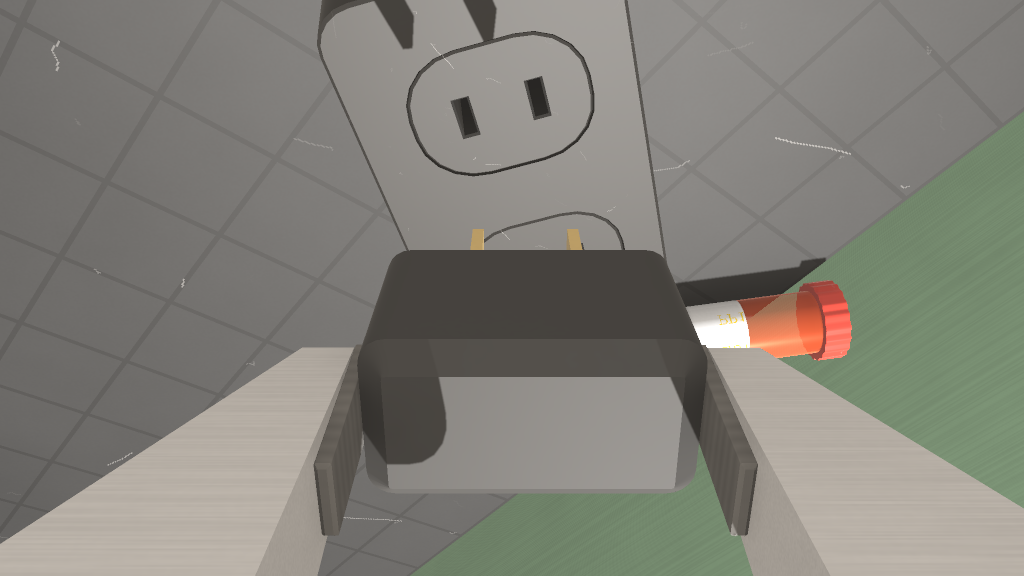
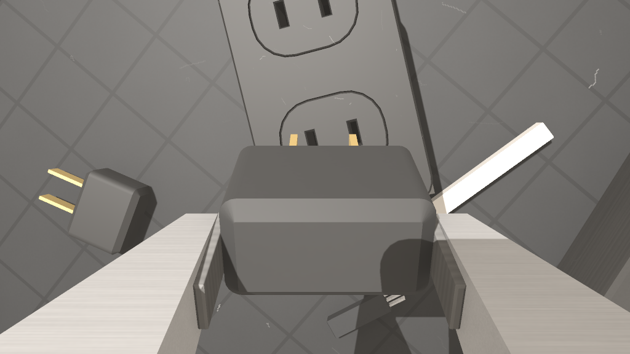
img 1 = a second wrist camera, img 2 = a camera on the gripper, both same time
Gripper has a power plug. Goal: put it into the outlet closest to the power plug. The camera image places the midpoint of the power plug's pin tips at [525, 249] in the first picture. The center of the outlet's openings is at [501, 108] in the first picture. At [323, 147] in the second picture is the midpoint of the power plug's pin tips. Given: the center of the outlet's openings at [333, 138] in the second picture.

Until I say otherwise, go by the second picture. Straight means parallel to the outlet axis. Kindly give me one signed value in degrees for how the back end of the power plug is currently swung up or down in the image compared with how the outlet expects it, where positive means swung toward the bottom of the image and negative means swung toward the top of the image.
+19°
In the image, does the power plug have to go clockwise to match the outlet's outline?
No.
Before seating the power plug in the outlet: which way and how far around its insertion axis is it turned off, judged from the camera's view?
clockwise 15°
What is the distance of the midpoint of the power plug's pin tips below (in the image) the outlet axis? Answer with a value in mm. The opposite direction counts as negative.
1
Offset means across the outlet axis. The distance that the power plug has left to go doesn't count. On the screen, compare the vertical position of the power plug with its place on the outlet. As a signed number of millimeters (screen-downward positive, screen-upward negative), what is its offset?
+1 mm
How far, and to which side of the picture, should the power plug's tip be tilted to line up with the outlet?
6° to the right
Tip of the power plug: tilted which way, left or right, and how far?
6° to the left
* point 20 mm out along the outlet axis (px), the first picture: [514, 178]
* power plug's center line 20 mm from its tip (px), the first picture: [527, 315]
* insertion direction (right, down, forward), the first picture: [-0.11, -0.69, 0.72]
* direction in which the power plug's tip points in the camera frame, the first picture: [0.00, -0.42, 0.91]
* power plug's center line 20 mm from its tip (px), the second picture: [324, 186]
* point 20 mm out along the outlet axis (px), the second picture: [327, 139]
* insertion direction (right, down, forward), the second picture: [0.11, -0.10, 0.99]
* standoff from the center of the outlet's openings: 38 mm
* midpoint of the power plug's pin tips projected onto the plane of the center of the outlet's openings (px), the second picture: [335, 141]
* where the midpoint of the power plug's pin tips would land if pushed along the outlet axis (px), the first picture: [498, 102]
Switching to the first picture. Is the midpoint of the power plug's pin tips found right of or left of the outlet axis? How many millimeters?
0 mm
